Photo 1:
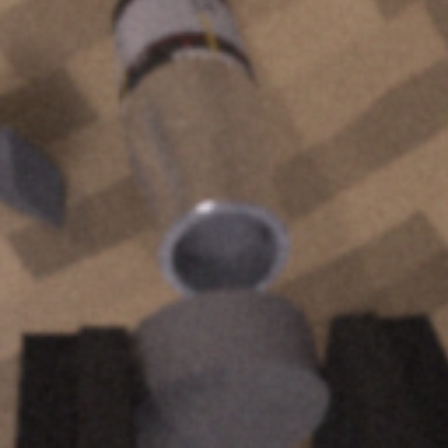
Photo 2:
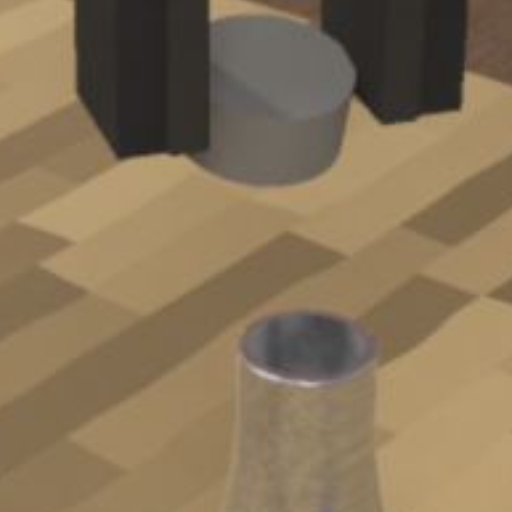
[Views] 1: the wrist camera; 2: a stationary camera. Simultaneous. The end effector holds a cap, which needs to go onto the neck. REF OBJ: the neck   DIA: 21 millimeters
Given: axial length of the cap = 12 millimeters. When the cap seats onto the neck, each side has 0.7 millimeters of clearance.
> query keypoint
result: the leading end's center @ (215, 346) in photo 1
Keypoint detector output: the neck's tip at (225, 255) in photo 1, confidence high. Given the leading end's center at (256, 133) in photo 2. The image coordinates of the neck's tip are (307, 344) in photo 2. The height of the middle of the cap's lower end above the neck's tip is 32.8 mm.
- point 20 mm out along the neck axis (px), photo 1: (242, 330)
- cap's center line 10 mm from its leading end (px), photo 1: (226, 405)
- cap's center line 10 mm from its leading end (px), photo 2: (265, 78)
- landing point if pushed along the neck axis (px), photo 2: (253, 325)
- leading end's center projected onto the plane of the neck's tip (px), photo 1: (190, 218)

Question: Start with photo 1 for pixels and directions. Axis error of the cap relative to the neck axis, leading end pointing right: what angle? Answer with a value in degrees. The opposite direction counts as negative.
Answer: -0.2

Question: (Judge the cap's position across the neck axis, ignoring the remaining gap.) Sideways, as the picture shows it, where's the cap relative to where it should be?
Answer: Too far left

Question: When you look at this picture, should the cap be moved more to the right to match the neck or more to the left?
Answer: right

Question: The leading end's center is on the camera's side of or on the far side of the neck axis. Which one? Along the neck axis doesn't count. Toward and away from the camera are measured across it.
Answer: camera's side

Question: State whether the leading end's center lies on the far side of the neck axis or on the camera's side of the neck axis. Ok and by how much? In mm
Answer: 8.7 mm to the camera's side

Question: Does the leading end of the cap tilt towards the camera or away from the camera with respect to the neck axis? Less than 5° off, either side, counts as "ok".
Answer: towards

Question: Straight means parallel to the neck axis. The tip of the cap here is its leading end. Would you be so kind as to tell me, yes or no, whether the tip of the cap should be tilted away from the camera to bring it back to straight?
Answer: Yes
